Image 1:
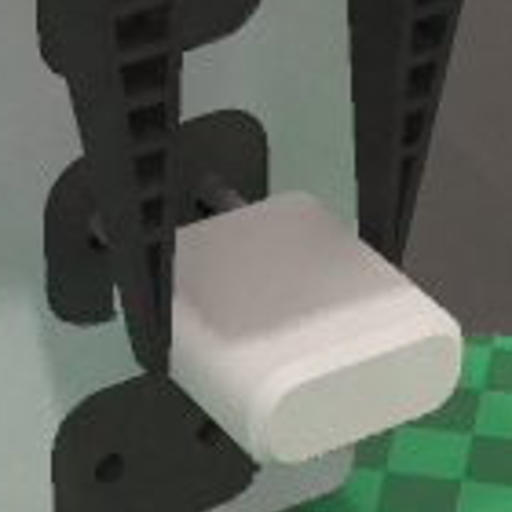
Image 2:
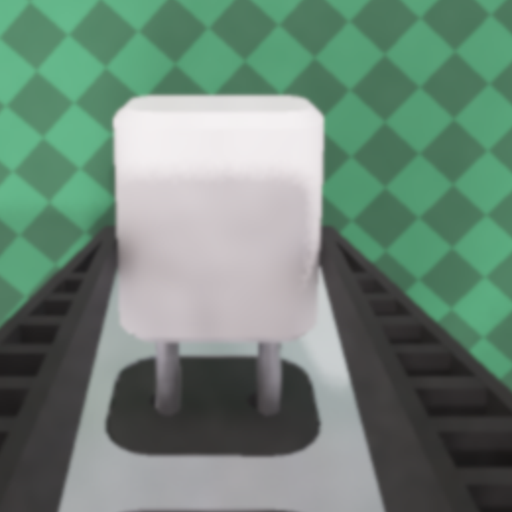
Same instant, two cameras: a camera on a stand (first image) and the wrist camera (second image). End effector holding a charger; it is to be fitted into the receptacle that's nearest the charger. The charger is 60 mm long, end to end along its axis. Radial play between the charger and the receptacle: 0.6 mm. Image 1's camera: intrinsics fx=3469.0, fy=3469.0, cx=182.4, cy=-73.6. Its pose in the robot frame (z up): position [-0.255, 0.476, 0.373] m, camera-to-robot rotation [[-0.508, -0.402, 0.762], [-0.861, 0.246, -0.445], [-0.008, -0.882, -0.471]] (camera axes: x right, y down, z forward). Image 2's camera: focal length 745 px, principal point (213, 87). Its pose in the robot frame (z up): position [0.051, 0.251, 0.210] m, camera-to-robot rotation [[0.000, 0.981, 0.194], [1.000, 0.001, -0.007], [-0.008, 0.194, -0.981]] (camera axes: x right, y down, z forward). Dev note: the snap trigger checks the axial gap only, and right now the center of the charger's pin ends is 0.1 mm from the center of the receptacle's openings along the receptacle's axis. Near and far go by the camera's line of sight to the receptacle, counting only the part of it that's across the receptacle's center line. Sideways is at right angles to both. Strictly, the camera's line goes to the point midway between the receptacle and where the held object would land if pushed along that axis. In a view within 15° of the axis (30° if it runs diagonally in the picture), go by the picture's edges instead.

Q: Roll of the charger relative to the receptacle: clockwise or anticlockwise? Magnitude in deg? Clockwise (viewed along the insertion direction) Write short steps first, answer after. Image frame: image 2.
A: Across its tip, its midline runs from (157, 410) to (279, 410)
Matched to the receptacle, that would run from (157, 410) to (279, 410)
So it's rolled about 0°
Answer: 0°
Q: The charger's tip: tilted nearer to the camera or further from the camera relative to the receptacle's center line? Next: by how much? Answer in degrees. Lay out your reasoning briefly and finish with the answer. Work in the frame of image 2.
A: Tip at (218, 410)
50 mm back along its center line: (218, 158)
If it were straight, that would be at (218, 158)
The difference has a component of 0.0 px further from the camera
At about 1.62 px/mm, that's 0.0 / 1.62 = 0.0 mm
Its tail end leans asin(0.0 / 50) = 0° that way
Answer: 0°
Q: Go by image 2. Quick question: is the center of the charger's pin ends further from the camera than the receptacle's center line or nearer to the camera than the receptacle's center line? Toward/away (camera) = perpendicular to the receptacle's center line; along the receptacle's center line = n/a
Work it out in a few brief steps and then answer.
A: Image 2: tip at (218, 410), receptacle at (213, 400)
Image 1: tip at (152, 202), receptacle at (158, 218)
Let g be the gap along the axis, d the offset away from image 2's camera, and s the offset to the right in image 2
s ≈ 1.0 mm
In image 2 it looks -1.8 mm out along the axis: 0.83 g + 0.56 d = -1.8
In image 1 it looks -1.2 mm across the axis (down is positive): 0.61 d + 0.8 s = -1.2
Solving: g = 0.0 mm, d = -3.3 mm
Answer: Nearer
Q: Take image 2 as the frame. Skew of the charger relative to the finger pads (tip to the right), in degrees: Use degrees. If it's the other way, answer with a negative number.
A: 0
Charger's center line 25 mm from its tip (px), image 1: (236, 279)
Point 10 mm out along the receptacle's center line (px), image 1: (191, 248)
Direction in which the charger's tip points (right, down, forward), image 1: [-0.51, -0.40, 0.76]
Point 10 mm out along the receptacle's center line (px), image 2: (213, 353)
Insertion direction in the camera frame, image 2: [0.00, 0.98, 0.19]
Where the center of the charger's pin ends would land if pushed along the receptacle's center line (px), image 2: (218, 411)
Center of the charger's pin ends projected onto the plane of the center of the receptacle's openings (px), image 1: (152, 201)
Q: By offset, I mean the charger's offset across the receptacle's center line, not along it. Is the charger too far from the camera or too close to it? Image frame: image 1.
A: Too close to the camera, by 3.3 mm.
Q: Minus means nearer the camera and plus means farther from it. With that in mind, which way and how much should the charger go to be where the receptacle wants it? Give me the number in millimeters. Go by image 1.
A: +3.3 mm
